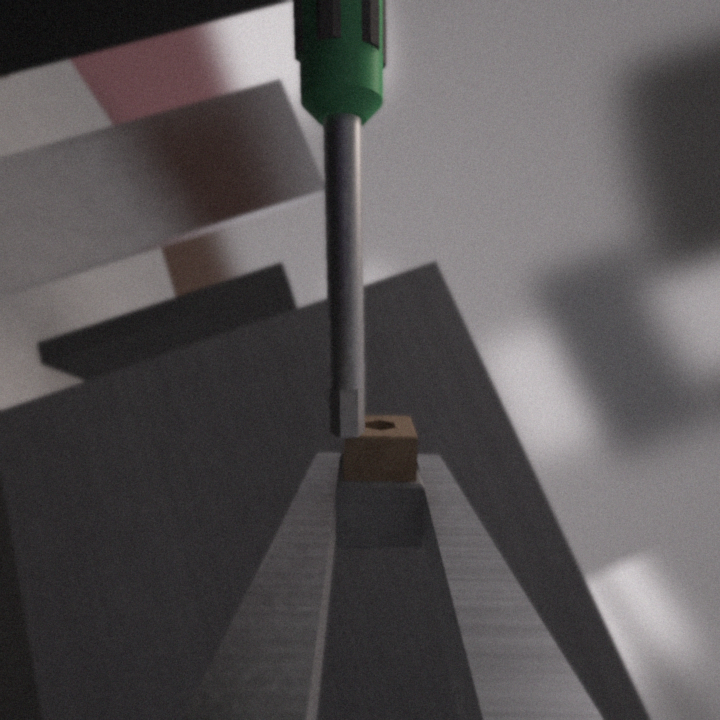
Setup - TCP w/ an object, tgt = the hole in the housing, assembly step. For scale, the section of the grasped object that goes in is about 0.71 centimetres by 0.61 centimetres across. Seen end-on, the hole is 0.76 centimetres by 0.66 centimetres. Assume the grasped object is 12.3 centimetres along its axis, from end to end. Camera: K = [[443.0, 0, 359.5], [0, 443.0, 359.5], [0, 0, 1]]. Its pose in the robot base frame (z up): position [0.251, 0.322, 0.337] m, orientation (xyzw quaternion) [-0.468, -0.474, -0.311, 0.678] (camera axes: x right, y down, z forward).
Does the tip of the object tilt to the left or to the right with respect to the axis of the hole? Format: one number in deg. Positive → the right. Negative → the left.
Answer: 2
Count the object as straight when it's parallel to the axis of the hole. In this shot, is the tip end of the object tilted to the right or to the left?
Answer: It's tilted to the right.
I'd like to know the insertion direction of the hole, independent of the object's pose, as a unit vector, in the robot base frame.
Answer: [0.80, 0.51, -0.33]
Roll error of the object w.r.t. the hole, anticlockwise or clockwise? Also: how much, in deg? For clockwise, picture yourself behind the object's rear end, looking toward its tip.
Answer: 21° clockwise
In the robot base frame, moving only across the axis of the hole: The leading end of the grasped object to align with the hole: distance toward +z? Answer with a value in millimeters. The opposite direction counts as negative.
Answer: 7.6
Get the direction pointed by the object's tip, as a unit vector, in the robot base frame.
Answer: [0.81, 0.49, -0.31]
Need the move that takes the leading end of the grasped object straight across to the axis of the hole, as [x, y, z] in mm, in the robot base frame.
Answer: [-1.1, 6.7, 7.6]
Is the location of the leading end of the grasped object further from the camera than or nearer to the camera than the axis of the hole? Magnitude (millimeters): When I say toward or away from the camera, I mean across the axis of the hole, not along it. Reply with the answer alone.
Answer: 7.6 mm nearer
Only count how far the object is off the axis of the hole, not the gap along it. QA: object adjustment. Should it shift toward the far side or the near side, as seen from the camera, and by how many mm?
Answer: Far side, 7.6 mm
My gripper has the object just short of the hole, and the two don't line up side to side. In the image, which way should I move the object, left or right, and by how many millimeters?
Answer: Right, 6.8 mm
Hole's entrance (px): [379, 424]
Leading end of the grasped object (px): [347, 434]
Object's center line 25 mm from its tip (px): [345, 311]
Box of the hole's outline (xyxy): [364, 420, 395, 430]
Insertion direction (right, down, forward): [-0.01, 0.99, 0.15]
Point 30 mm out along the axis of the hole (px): [382, 287]
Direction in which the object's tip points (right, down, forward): [0.01, 0.99, 0.14]
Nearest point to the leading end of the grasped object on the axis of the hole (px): [379, 424]
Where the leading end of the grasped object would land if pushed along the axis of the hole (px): [347, 435]
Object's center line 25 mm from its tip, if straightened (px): [348, 311]
